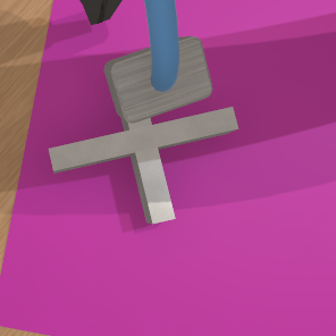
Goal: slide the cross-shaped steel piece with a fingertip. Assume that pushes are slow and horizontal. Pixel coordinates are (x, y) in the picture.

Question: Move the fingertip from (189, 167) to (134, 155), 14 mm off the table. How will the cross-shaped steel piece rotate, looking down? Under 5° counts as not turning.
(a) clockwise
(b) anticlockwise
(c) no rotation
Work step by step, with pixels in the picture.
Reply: In the picture, it goes mostly left.
The center of mass is at (140, 141).
The push's line passes below the center of mass.
Pushing left, below the center of mass, turns it clockwise.
Answer: a
